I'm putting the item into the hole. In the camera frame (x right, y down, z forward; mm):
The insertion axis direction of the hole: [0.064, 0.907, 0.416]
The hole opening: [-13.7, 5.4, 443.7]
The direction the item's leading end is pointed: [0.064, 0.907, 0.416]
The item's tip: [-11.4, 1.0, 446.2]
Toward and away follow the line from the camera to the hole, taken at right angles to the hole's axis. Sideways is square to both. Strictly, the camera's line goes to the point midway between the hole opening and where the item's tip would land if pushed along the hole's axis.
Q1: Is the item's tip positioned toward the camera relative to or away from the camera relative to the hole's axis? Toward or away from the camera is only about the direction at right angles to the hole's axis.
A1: away
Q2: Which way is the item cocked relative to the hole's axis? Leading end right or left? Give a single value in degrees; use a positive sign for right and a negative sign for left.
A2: 0
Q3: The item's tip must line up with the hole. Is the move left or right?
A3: left
